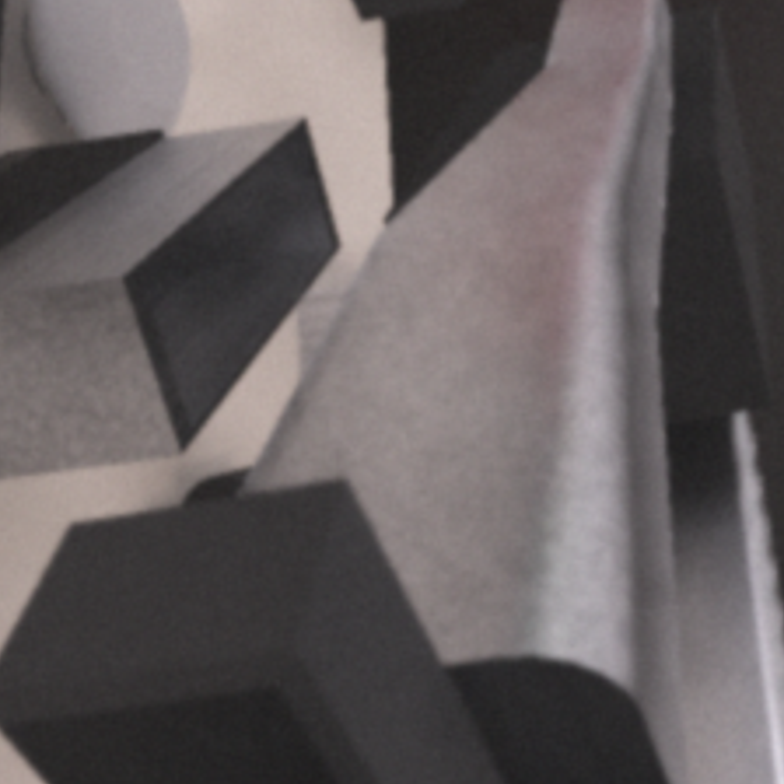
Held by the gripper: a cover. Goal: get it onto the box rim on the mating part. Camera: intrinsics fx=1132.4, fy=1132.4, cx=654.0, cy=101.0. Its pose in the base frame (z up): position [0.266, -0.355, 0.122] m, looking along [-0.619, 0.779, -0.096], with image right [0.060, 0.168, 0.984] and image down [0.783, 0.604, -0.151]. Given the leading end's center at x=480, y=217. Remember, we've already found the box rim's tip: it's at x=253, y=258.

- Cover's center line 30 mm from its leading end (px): x=710, y=173
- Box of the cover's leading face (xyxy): [381, 49, 542, 459]
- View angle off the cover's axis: 74°
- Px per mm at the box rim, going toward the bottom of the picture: 7.5
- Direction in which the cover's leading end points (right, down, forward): [-0.97, 0.19, 0.11]
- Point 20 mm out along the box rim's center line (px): x=397, y=237
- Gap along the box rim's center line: 32.5 mm
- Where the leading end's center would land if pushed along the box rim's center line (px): x=240, y=252

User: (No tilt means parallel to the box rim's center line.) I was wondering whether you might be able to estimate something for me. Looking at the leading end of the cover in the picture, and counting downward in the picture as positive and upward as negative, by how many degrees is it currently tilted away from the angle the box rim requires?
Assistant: +2°

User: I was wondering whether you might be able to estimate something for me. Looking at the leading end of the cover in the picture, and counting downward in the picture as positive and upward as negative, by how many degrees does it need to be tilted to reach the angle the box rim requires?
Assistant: -2°

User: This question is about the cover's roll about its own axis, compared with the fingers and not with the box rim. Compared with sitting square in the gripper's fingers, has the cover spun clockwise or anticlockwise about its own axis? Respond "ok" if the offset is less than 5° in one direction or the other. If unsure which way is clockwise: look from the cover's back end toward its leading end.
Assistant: Clockwise

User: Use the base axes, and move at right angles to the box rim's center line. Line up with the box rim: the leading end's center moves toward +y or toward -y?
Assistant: +y

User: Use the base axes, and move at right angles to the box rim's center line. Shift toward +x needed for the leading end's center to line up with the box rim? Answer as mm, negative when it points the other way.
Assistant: -1.1

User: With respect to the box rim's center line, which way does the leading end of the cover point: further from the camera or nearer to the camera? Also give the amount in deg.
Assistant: Further, 1°

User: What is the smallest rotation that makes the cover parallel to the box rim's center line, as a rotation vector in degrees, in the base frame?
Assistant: [-2, 1, 0]

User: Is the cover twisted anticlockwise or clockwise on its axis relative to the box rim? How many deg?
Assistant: Anticlockwise, 1°

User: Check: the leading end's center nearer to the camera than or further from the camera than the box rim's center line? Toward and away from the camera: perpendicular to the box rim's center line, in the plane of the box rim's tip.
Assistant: Nearer

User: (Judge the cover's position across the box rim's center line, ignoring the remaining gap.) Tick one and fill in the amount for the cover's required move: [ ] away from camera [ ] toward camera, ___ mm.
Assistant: Away from camera, 3.6 mm

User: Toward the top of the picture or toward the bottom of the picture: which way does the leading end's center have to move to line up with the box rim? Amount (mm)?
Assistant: Down, 1.1 mm

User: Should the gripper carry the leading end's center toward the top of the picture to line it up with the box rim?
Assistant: No

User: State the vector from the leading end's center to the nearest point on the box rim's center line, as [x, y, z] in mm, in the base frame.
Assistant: [-1.1, 3.6, 0.0]

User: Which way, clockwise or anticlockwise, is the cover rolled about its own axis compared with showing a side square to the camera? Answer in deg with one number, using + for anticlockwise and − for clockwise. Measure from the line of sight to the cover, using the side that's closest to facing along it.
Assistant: 21
